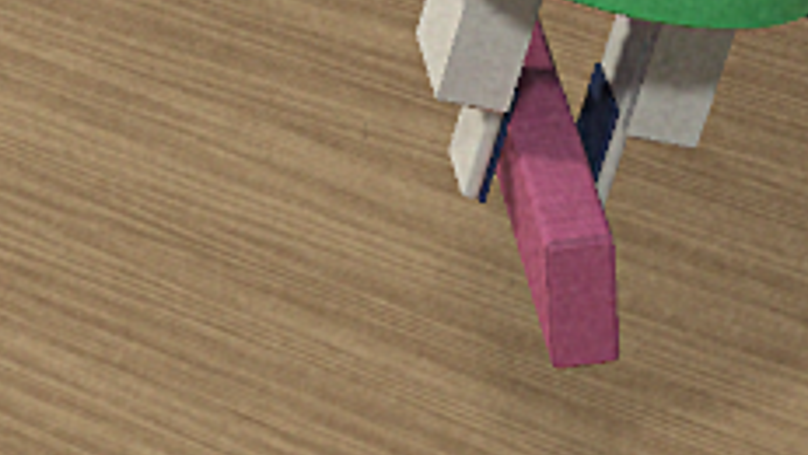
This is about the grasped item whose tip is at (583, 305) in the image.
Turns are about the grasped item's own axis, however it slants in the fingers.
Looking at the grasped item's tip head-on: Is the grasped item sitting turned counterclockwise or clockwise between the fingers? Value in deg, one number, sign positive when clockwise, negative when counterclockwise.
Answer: -20
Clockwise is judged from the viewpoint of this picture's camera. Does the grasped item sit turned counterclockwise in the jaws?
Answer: Yes
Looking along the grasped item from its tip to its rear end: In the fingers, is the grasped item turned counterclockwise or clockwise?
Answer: Counterclockwise
